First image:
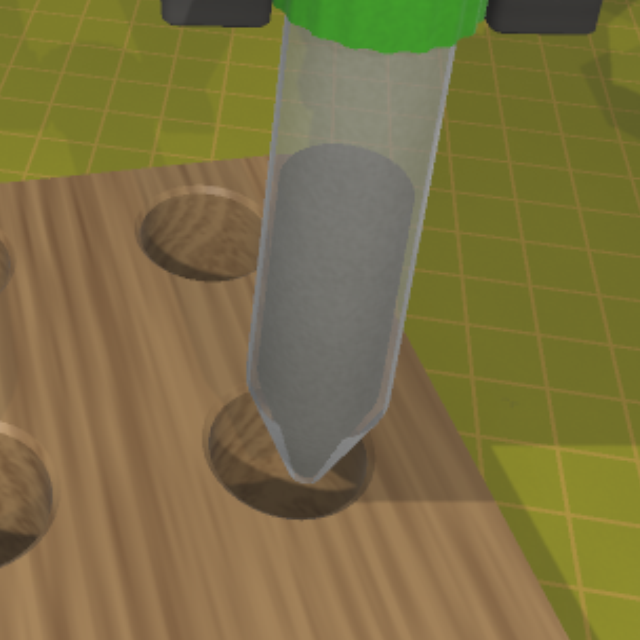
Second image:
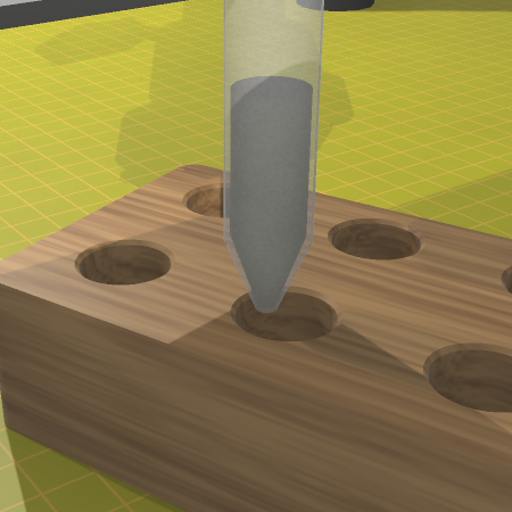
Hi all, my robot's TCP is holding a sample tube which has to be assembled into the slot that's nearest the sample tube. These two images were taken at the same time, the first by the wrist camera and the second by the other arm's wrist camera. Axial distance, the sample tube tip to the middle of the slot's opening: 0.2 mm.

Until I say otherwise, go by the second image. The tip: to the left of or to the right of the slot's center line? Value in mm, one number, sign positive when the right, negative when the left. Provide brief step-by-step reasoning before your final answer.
Tip at (266, 307), slot at (286, 312)
Gap along the axis ≈ 0.2 mm
Pushed straight in, it lands at (266, 308)
Its miss has a component of 20.2 px to the left
Scale that way ≈ 5.15 px/mm
Offset = 20.2 / 5.15 = 3.9 mm
Final answer: -3.9
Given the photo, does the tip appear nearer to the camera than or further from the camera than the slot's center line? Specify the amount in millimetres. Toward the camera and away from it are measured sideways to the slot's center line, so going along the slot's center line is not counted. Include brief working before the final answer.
The second image: tip at (266, 307), slot at (286, 312)
The first image: tip at (304, 469), slot at (288, 444)
Let g be the gap along the axis, d the offset away from the second image's camera, and s the offset to the right in the second image
s ≈ -3.9 mm
In the second image it looks 0.8 mm out along the axis: 0.87 g + 0.5 d + 0.01 s = 0.8
In the first image it looks -2.5 mm out along the axis: 0.66 g - 0.61 d + 0.44 s = -2.5
Solving: g = 0.1 mm, d = 1.4 mm
Final answer: Further, 1.4 mm
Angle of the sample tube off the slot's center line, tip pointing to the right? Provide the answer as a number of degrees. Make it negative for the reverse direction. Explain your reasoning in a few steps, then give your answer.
Tip at (266, 307)
50 mm back along its center line: (272, 54)
If it were straight, that would be at (272, 54)
The difference has a component of 0.1 px to the right
At about 5.83 px/mm, that's 0.1 / 5.83 = 0.0 mm
Its top leans asin(0.0 / 50) = 0° that way
Final answer: 0
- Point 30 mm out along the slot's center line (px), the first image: (313, 261)
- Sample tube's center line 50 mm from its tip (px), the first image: (353, 140)
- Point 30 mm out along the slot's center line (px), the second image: (291, 167)
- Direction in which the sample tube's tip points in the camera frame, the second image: [0.01, 0.89, 0.46]
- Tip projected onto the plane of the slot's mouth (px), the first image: (304, 470)
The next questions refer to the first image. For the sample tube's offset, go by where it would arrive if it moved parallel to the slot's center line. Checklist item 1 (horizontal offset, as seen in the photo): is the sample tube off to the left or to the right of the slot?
Right
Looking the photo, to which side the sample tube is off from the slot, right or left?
Right
